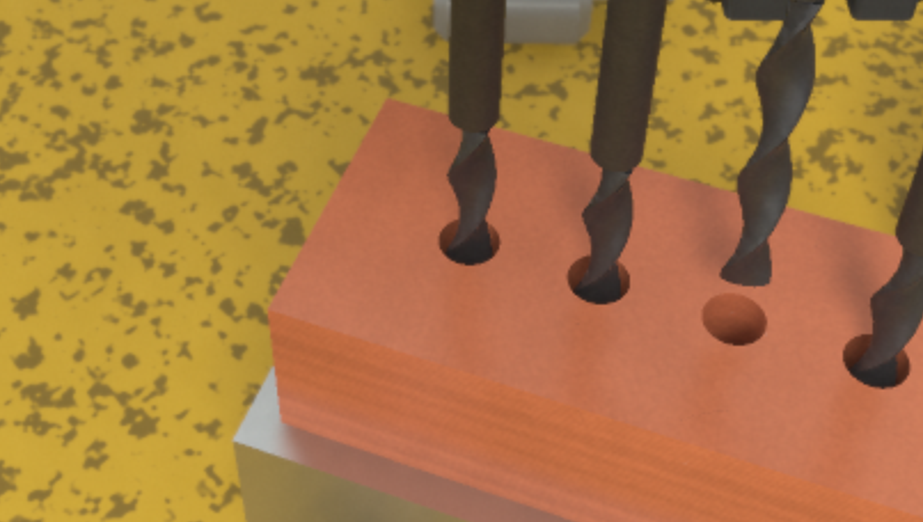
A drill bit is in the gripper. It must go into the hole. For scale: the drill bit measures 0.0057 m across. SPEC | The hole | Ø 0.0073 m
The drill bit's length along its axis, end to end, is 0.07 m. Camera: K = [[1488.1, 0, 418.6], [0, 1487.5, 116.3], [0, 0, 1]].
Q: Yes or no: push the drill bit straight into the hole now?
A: No. Swing the drill bit's top 6° to the near side, pivoting on its bottom. Then slide it straight in.
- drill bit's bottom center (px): (744, 277)
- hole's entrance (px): (734, 319)
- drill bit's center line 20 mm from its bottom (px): (772, 139)
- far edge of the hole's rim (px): (740, 294)
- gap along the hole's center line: 7.6 mm
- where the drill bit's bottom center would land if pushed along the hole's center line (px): (734, 319)
